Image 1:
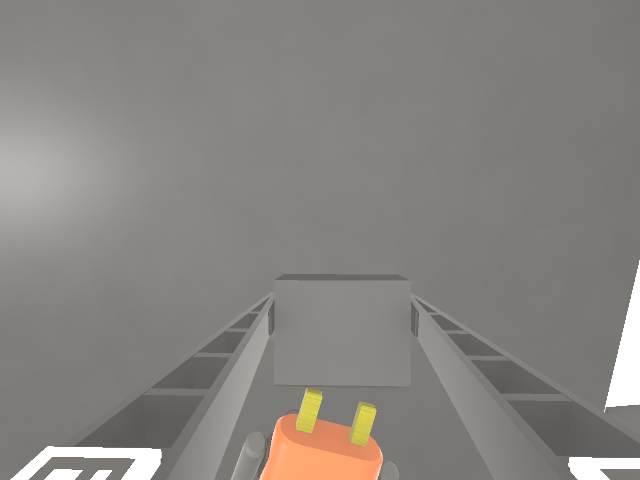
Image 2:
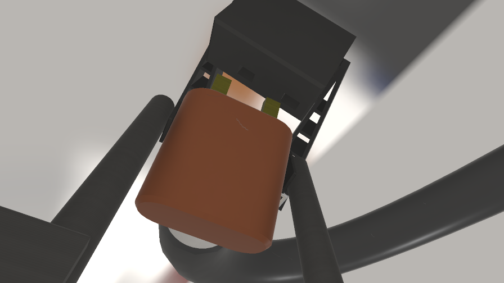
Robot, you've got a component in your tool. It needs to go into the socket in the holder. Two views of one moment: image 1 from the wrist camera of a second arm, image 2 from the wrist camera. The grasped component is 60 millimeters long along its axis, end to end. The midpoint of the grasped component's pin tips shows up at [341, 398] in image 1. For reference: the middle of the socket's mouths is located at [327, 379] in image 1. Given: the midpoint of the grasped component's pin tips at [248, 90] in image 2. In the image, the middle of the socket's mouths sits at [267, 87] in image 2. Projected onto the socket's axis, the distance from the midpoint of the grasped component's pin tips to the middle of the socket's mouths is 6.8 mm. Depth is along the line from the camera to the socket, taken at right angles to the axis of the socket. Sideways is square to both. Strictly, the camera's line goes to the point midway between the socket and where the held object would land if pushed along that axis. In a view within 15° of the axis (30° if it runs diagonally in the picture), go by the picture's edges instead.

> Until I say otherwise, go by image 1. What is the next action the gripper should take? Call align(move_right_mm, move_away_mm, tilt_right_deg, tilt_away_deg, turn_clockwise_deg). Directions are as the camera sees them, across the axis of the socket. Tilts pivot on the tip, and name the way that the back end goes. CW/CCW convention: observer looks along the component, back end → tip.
align(-5.6, 0.5, 17, 0, -7)

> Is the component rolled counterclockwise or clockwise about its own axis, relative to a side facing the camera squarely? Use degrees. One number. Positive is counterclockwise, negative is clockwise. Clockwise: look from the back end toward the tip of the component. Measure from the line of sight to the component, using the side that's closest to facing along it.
-16
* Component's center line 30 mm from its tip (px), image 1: [319, 471]
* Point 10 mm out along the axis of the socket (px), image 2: [256, 102]
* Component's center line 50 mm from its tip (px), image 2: [212, 200]
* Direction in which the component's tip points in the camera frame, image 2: [0.23, -0.80, 0.56]
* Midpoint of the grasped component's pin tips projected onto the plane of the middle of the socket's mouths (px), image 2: [256, 81]
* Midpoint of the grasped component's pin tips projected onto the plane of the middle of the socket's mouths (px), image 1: [341, 380]
